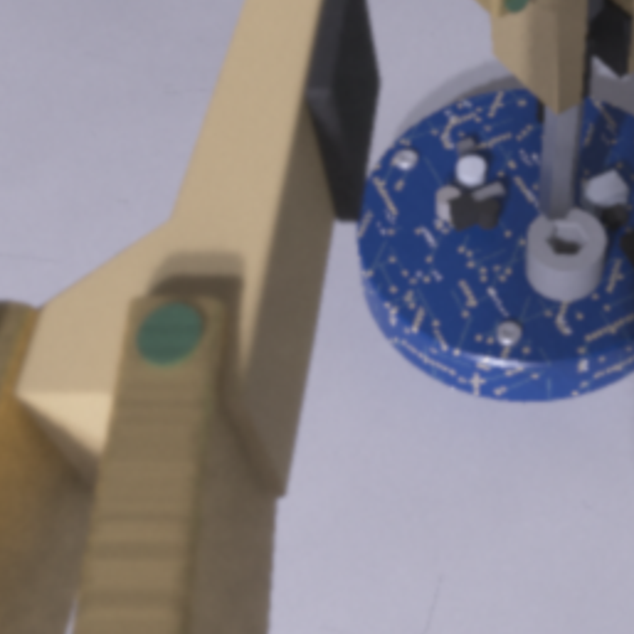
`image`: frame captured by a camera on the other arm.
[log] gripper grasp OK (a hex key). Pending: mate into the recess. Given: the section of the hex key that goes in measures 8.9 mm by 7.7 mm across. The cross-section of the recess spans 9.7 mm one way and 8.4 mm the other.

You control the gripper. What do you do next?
Tilt the hex key's back end 4° away from the viewer, pivoting on its lower end. Turn it 10° clockwise, as seen from its back end. Shift the hex key 3.3 mm to the right and 5.8 mm toward the viewer. Then guide it straight in.
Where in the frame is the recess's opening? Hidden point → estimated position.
(566, 238)
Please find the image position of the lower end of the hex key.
(555, 208)
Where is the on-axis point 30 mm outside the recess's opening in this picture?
(571, 157)
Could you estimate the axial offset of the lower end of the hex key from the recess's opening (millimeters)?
4.4
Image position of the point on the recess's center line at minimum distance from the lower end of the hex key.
(567, 227)
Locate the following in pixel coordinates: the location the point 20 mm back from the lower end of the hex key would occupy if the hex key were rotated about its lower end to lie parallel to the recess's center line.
(558, 154)
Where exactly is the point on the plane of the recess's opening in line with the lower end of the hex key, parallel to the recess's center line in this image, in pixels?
(554, 219)
